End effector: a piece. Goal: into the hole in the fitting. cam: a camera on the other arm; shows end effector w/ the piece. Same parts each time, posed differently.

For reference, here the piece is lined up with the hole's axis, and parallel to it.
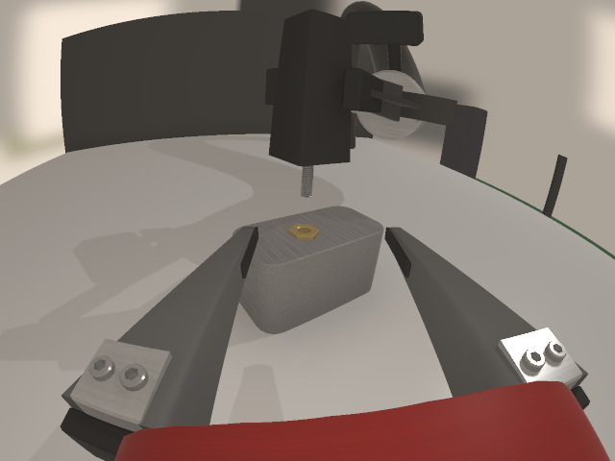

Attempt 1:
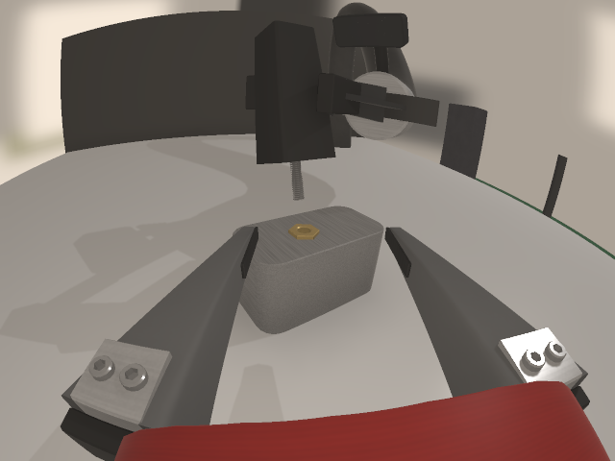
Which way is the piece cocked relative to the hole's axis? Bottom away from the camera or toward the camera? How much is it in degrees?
Toward, 10°

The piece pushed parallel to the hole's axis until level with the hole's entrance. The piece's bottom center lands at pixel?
(297, 230)

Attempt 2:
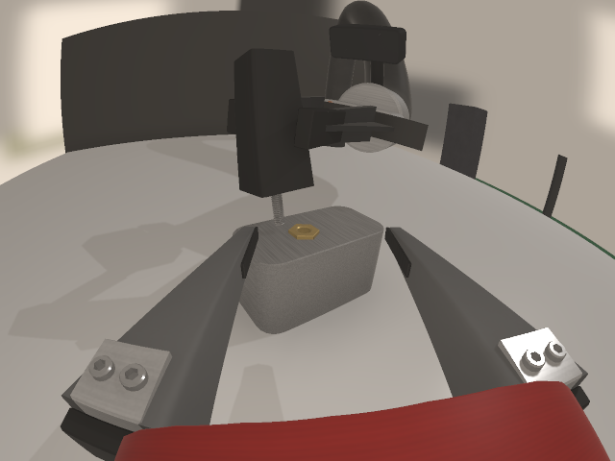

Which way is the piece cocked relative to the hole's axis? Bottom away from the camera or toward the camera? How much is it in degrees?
Toward, 5°

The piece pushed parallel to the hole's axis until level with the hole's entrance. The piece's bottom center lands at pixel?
(279, 227)

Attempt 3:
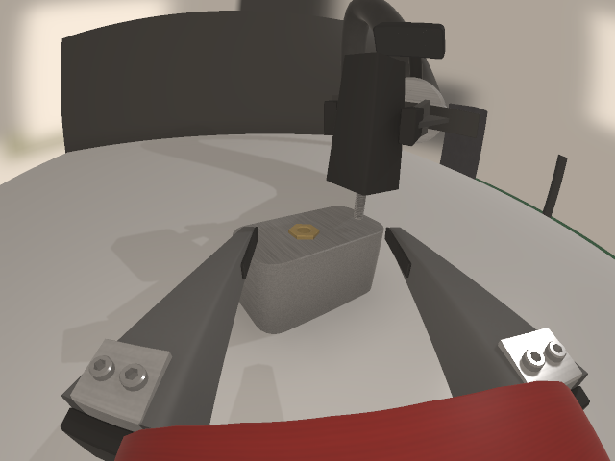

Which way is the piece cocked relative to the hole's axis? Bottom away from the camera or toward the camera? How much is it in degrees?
0°

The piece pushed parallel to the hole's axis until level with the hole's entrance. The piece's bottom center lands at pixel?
(357, 224)

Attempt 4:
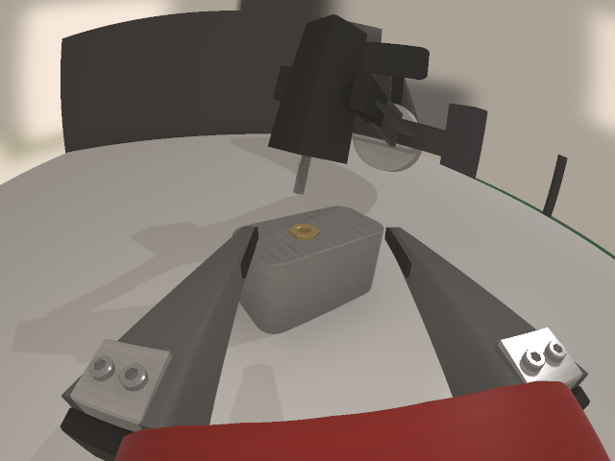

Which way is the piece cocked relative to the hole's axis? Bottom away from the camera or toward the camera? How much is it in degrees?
Toward, 8°

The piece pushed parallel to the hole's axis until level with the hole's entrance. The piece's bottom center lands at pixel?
(296, 230)

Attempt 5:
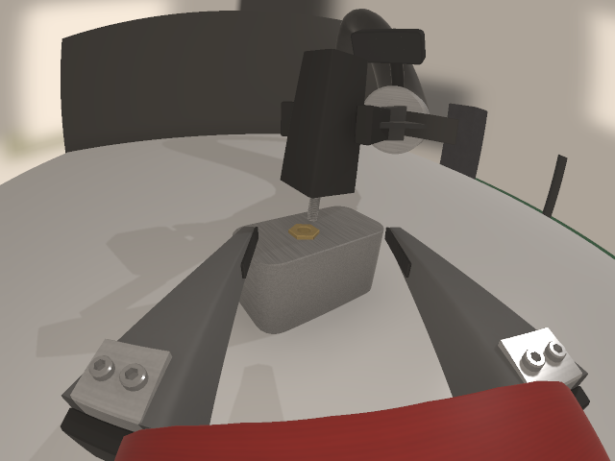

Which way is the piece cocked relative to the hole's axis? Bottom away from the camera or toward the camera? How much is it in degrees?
Away, 1°

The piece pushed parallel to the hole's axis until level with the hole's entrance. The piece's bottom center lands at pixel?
(311, 224)

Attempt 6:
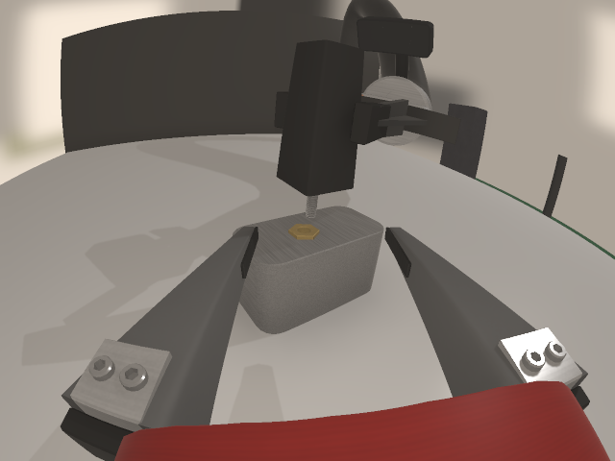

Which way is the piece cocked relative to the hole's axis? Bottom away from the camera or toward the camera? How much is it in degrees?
Away, 4°

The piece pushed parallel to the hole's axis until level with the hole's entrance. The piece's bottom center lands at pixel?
(309, 225)

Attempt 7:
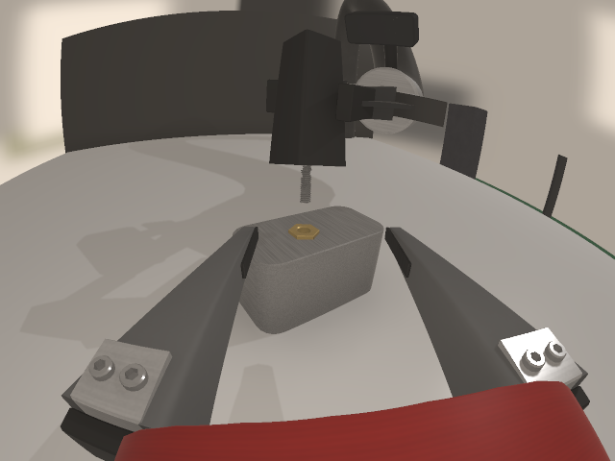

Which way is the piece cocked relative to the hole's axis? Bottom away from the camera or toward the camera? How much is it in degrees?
Toward, 12°

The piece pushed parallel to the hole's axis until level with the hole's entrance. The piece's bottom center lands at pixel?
(303, 226)
